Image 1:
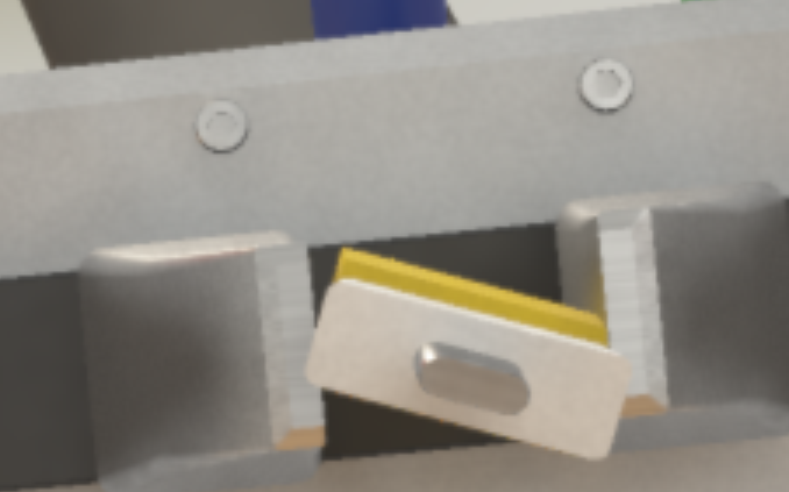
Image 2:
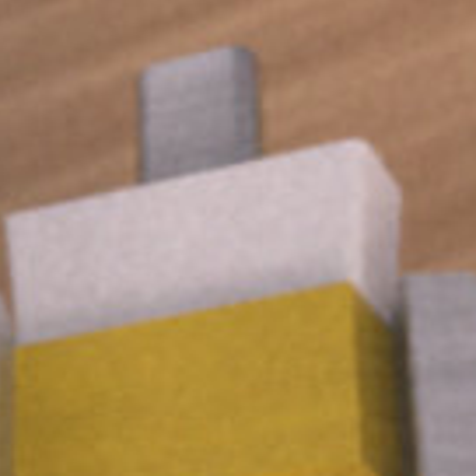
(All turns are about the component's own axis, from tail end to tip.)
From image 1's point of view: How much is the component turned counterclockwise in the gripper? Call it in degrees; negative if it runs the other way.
-21
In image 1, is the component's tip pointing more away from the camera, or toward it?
Toward
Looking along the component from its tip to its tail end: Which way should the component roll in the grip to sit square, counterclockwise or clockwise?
Counterclockwise
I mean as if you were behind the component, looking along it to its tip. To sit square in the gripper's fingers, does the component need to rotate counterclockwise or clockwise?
Clockwise
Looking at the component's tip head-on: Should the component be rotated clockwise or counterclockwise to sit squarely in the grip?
Counterclockwise
